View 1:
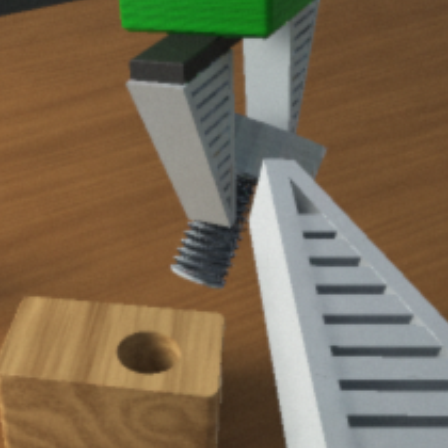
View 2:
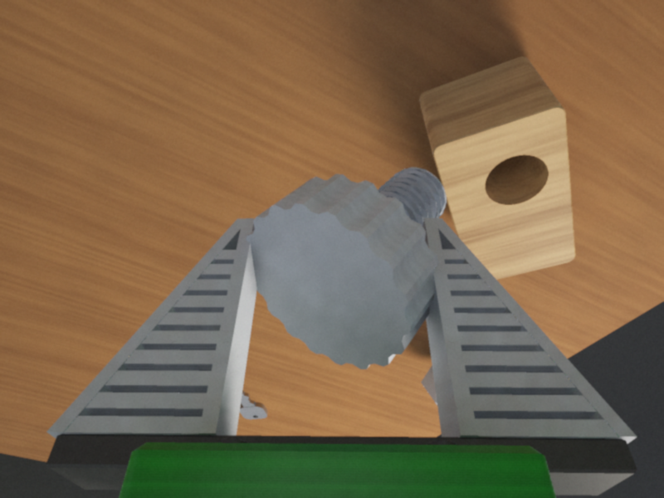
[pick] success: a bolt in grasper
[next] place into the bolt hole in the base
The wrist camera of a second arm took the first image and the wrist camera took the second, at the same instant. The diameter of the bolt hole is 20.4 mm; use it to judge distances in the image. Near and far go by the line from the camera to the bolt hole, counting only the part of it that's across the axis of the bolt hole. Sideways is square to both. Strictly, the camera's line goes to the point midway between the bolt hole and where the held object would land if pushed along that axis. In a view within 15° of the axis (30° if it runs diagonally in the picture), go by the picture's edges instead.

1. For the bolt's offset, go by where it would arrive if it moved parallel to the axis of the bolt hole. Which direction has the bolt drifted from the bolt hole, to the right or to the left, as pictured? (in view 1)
It has drifted to the right.
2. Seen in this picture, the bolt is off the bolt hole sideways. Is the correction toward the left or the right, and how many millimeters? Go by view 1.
Toward the left, 16 mm
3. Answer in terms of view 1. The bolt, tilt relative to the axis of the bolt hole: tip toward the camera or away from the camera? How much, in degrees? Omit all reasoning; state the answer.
Toward, 27°
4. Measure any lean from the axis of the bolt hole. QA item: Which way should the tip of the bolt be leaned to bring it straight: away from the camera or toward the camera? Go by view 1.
The tip should be leaned 27° away from the camera.
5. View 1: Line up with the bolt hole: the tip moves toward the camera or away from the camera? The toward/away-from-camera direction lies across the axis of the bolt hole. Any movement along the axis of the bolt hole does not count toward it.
Toward
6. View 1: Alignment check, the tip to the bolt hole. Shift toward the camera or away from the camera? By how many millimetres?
Toward, 30 mm
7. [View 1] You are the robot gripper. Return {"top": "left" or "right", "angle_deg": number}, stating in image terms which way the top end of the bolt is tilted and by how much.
{"top": "right", "angle_deg": 20}
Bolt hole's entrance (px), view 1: x=148, y=351
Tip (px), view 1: x=196, y=278
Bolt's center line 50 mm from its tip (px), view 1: x=250, y=141
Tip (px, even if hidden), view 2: x=418, y=194
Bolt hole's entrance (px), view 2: x=516, y=181
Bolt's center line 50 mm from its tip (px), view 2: x=334, y=278
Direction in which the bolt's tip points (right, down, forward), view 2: [0.55, -0.50, 0.67]
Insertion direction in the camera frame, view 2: [0.02, -0.70, 0.72]
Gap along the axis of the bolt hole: 8 mm
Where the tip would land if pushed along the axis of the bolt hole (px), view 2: x=415, y=180
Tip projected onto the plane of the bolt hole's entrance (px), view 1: x=196, y=296
